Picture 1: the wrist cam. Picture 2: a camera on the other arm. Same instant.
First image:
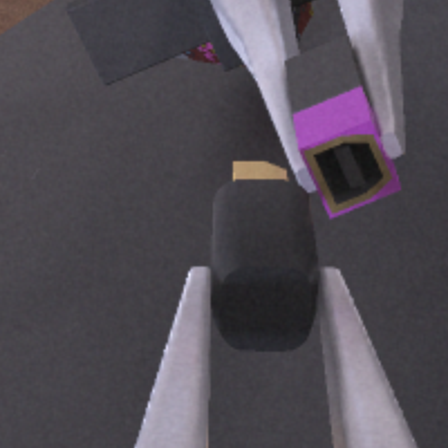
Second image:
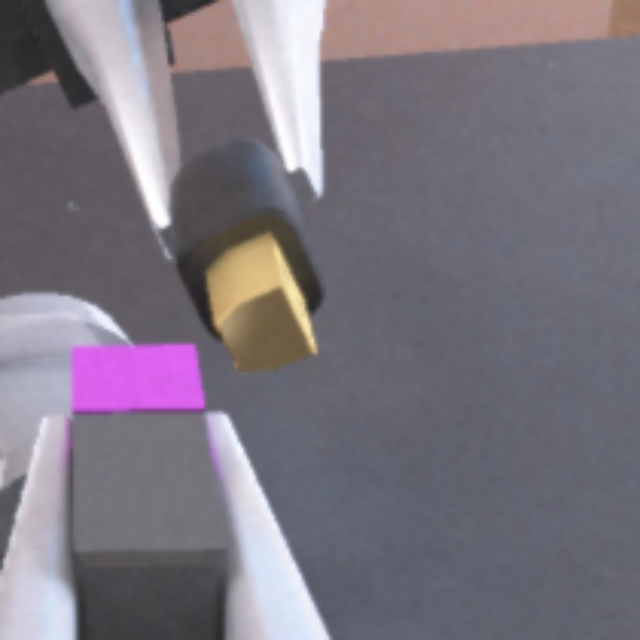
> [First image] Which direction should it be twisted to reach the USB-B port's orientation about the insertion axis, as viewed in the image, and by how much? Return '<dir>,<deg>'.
counterclockwise,25
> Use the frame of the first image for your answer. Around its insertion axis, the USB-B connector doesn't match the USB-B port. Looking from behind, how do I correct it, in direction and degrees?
Counter-clockwise by 25°
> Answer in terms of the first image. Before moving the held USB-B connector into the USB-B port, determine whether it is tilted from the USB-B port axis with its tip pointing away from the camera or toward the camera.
away
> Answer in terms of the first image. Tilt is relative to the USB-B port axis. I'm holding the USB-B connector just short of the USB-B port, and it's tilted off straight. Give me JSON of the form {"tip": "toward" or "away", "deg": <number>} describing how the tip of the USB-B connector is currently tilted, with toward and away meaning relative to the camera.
{"tip": "away", "deg": 2}
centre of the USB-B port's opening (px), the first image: [350, 169]
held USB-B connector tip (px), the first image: [259, 188]
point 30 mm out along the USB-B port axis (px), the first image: [374, 271]
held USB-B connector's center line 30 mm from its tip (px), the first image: [264, 286]
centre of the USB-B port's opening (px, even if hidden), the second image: [132, 405]
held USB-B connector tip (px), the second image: [263, 334]
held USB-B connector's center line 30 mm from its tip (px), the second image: [236, 208]
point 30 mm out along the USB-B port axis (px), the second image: [122, 280]
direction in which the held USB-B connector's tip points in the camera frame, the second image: [0.02, 0.34, -0.94]
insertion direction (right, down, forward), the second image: [0.02, 0.30, -0.95]
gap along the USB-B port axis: 5 mm
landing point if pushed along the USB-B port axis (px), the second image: [268, 354]
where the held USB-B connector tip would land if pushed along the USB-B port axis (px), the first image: [258, 174]
